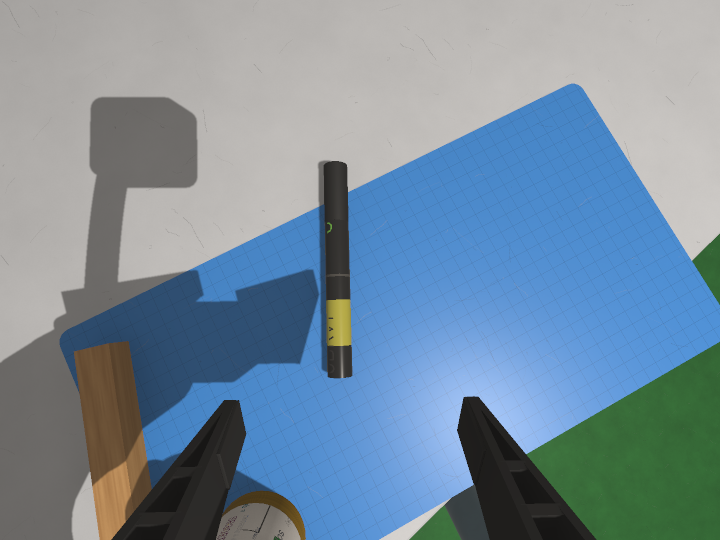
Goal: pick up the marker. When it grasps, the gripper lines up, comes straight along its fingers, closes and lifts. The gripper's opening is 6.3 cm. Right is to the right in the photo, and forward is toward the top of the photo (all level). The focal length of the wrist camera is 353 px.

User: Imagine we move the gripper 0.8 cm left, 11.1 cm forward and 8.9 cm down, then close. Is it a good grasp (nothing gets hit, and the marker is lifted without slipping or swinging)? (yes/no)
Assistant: no
